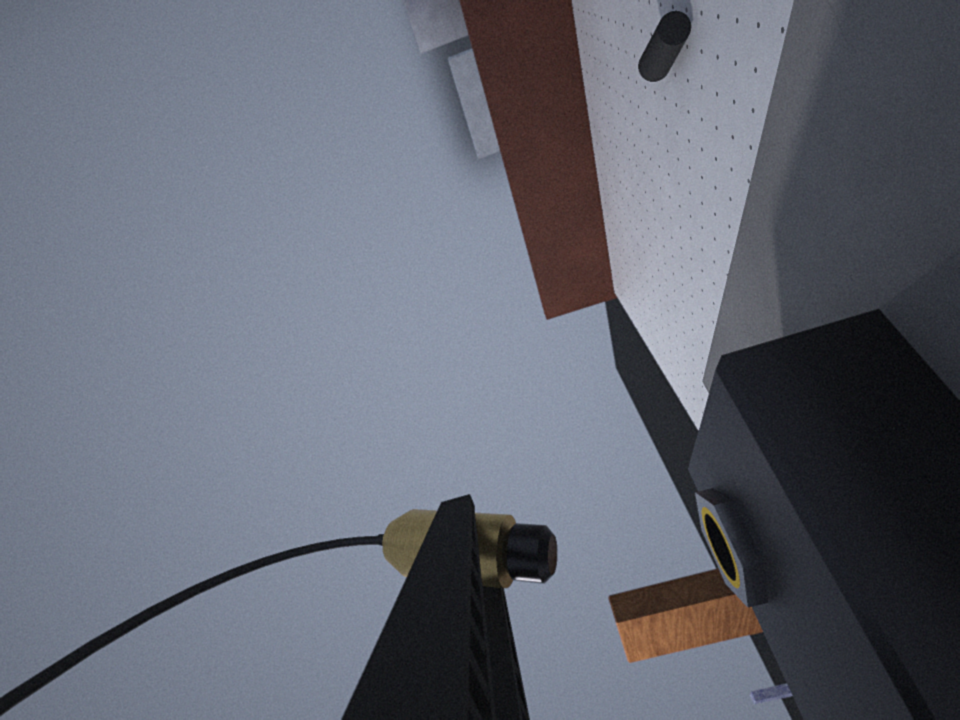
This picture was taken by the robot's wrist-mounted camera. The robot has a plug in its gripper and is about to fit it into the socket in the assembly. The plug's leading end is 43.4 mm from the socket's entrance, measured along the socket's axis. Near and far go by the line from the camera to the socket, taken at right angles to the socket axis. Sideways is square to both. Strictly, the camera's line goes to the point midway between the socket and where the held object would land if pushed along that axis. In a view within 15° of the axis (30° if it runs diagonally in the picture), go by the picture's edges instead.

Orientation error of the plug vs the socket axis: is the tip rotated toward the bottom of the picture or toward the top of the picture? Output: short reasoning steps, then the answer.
Tip at (553, 554)
50 mm back along its center line: (406, 541)
If it were straight, that would be at (396, 595)
The difference has a component of 51.3 px toward the top of the picture
At about 3.33 px/mm, that's 51.3 / 3.33 = 15.4 mm
Its back end leans asin(15.4 / 50) = 18° that way, so its tip points toward the bottom of the picture
Final answer: Down
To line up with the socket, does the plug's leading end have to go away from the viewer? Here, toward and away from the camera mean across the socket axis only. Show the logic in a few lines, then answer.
Tip at (553, 554), socket at (719, 546)
Gap along the axis ≈ 43.4 mm
Pushed straight in, it lands at (699, 516)
Its miss has a component of 7.7 px away from the viewer
Scale that way ≈ 0.78 px/mm
Offset = 7.7 / 0.78 = 9.9 mm
Final answer: No
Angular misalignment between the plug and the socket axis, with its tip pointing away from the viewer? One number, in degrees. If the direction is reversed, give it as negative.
-10
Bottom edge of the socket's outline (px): (734, 580)
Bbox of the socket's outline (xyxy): [704, 513, 736, 581]
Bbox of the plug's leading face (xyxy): [548, 534, 557, 575]
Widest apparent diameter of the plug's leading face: 41 px
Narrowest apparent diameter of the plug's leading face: 10 px
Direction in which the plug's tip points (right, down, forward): [0.92, -0.07, -0.38]
